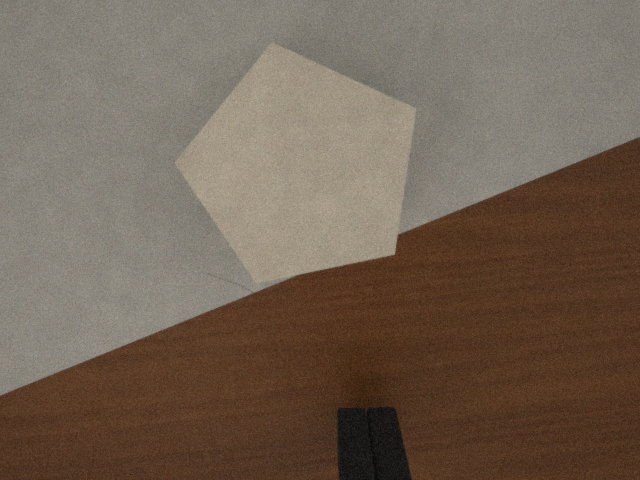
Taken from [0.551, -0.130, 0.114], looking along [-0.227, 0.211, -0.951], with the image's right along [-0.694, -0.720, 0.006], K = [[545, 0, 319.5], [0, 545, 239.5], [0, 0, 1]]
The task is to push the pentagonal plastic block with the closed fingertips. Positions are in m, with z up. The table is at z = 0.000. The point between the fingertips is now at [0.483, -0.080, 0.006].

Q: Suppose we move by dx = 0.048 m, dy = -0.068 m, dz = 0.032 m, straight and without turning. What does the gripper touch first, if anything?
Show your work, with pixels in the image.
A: Path of the gripper's tip: [366, 433] to [517, 76]
Height above the table: 0.006 m to 0.039 m
Nothing is in the way.
Answer: Nothing
